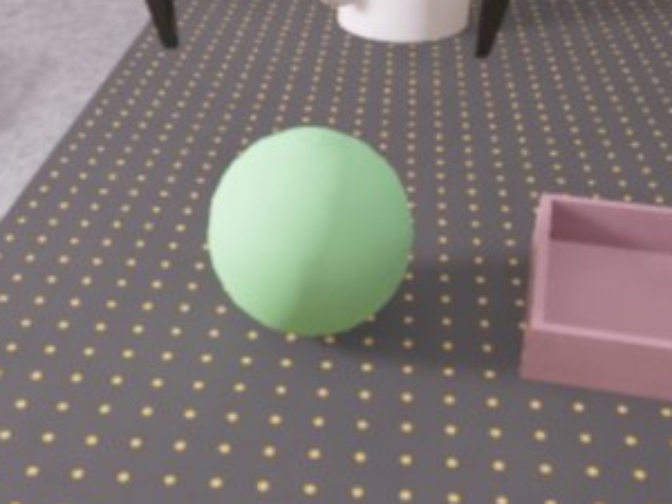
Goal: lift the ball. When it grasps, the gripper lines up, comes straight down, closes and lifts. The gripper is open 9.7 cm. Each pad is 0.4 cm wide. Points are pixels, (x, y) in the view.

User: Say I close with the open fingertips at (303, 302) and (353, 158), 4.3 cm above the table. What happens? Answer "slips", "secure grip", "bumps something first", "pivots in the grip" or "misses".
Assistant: secure grip
